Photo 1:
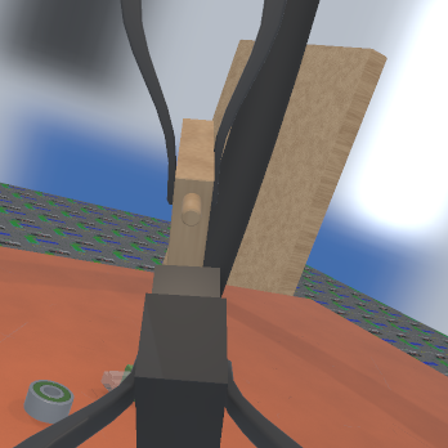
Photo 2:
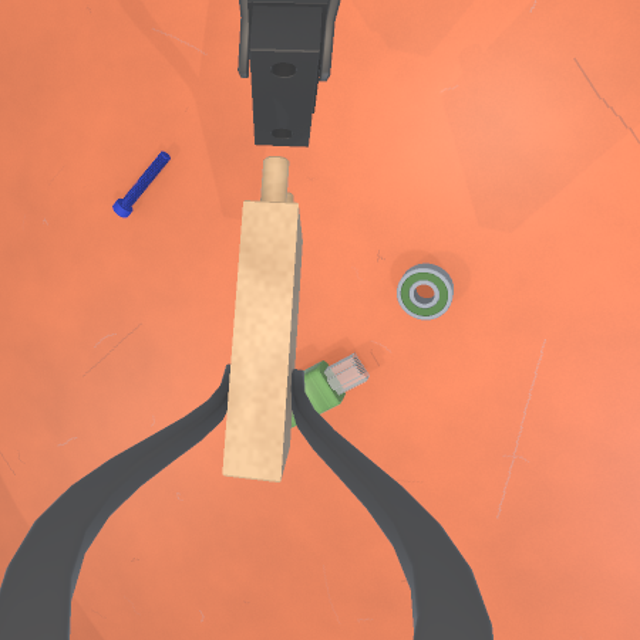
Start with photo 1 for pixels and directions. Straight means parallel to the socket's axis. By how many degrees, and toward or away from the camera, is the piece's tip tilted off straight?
9 degrees, toward the camera.
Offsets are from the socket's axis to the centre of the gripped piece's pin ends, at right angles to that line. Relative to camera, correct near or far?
Far
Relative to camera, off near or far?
Near
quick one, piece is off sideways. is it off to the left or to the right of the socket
to the left
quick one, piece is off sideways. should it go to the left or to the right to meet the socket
to the right
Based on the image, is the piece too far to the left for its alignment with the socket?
Yes
